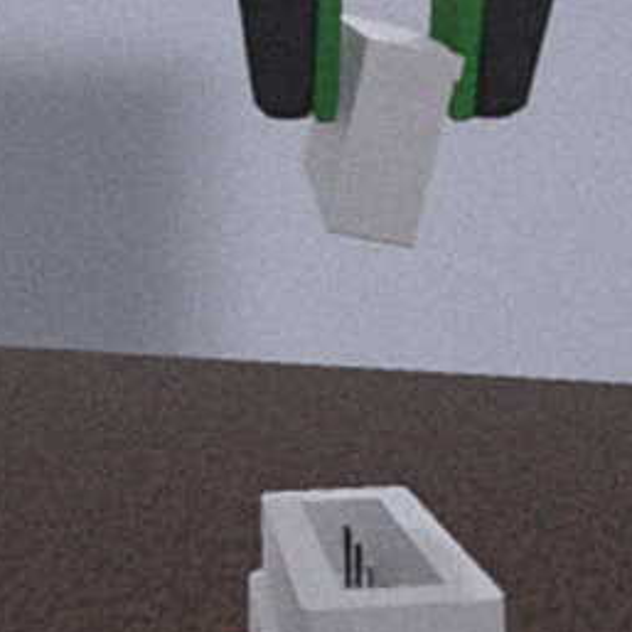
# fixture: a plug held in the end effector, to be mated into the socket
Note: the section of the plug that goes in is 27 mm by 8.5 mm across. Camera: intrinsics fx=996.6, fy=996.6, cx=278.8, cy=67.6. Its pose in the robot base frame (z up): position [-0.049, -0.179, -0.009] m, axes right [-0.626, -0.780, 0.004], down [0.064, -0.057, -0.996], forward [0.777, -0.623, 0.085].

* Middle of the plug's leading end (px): (350, 201)
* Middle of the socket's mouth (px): (363, 537)
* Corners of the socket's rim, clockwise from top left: (299, 501), (378, 497), (447, 584), (342, 590)
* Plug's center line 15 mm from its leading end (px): (382, 65)
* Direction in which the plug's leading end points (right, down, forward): [-0.22, 0.97, 0.12]
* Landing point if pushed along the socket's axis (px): (358, 519)
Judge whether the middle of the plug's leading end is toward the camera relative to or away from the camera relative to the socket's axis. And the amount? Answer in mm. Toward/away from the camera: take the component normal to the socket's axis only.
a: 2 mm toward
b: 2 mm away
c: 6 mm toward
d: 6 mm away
d
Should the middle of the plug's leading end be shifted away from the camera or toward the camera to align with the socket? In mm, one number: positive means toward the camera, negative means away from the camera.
6
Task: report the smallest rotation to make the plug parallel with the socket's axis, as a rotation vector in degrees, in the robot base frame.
[-1, 21, 1]
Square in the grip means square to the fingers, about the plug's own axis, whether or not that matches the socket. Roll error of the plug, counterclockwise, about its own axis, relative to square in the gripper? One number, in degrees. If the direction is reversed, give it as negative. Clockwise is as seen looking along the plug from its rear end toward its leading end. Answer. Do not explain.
-2
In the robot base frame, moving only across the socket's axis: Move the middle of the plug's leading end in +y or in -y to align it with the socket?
+y
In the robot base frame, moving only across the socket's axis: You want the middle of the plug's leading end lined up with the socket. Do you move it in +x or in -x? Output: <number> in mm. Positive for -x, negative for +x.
5
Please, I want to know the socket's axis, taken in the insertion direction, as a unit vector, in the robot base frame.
[-0.07, 0.03, -1.00]
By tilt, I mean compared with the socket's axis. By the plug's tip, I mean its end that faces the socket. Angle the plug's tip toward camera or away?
toward
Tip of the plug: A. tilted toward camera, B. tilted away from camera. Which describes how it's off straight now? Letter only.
B
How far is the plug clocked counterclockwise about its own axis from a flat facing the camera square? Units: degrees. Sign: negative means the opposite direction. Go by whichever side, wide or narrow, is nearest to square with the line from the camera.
11
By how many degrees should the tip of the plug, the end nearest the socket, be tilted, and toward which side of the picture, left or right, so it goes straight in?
15° to the right
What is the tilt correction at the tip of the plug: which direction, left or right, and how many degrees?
Right, 15°
